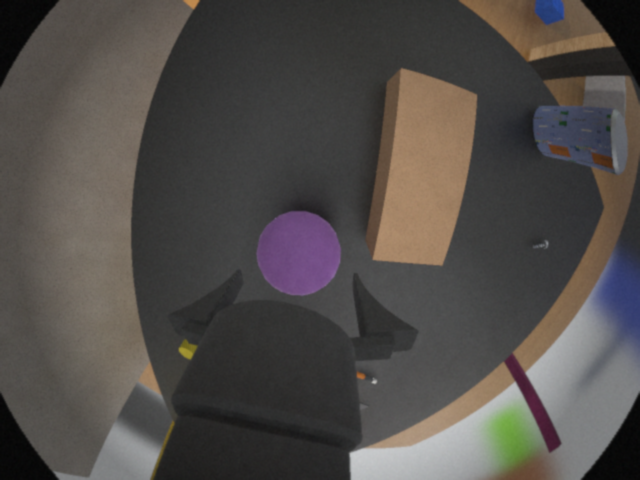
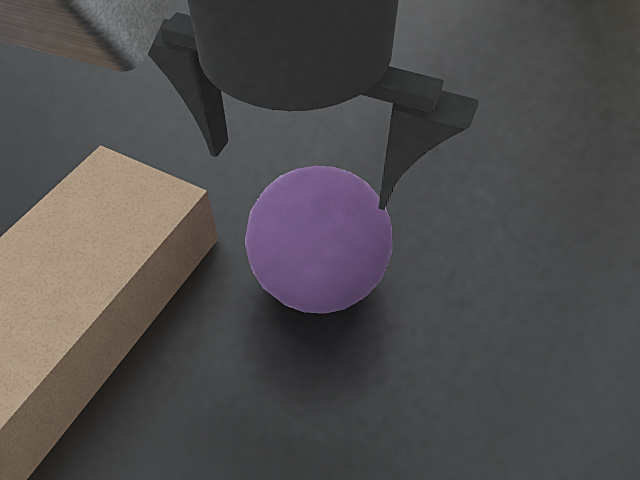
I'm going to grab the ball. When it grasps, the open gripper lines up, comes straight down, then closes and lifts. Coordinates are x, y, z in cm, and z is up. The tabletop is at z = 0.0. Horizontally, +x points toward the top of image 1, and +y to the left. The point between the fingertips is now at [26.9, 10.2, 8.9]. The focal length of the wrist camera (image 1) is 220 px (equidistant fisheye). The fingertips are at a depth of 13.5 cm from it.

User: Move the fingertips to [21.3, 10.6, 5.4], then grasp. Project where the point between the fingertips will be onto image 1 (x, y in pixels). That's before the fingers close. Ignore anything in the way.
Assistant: [299, 308]

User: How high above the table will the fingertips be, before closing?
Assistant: 5.4 cm

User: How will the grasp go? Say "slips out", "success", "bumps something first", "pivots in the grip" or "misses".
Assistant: misses
